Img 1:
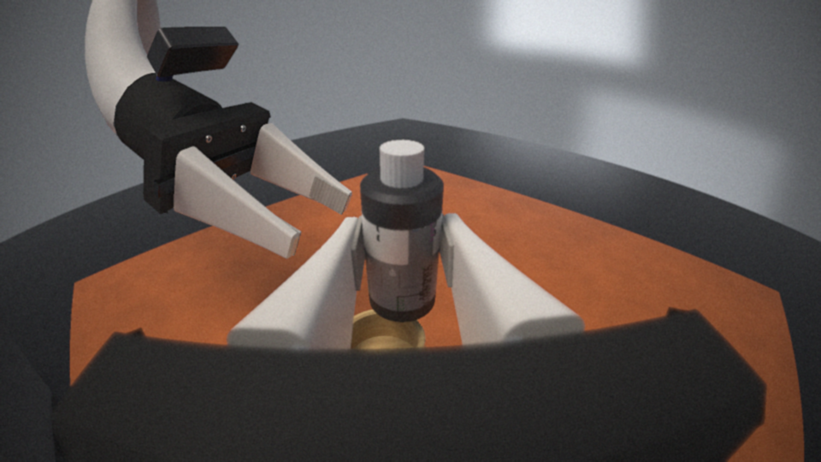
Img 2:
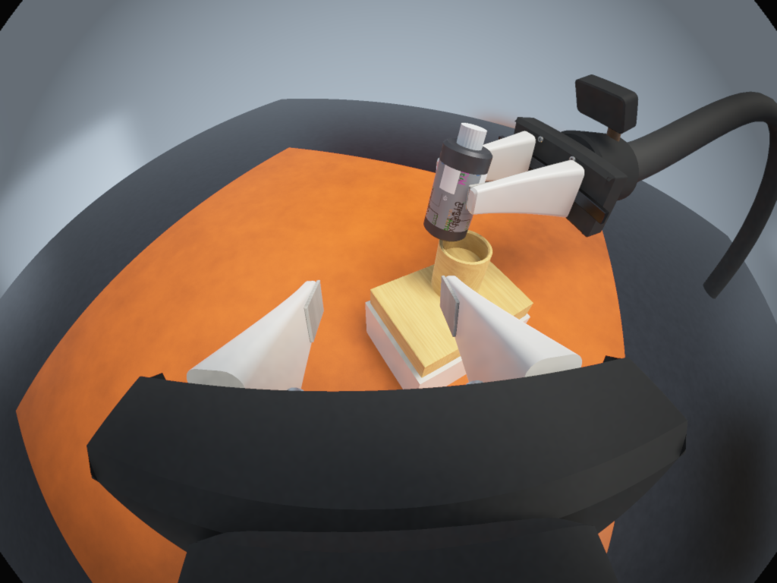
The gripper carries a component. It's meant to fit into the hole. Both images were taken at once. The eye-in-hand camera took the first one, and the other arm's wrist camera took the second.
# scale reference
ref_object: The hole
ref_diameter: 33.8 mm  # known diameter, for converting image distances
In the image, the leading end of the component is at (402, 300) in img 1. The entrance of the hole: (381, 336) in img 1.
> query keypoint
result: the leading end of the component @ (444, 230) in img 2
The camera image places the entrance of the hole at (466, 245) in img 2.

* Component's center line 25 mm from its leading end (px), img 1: (402, 258)
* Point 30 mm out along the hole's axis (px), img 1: (377, 282)
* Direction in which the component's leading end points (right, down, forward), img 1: [-0.01, 0.82, 0.57]
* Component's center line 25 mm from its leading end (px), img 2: (453, 198)
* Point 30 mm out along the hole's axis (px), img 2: (475, 209)
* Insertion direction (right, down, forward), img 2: [-0.03, 0.66, 0.75]
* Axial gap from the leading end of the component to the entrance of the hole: 9.2 mm
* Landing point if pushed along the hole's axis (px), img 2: (442, 240)
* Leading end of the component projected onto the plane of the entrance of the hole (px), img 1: (402, 315)

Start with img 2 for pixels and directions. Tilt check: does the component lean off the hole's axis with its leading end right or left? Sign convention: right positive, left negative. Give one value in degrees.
-5

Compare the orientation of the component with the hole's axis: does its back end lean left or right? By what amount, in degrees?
5° right

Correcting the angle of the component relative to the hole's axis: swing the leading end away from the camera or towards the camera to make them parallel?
Away

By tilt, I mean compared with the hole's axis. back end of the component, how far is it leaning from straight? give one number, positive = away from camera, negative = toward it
+5°

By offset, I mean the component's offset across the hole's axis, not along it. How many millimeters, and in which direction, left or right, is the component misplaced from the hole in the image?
17.2 mm, left

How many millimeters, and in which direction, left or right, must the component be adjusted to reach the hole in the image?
17.2 mm, right
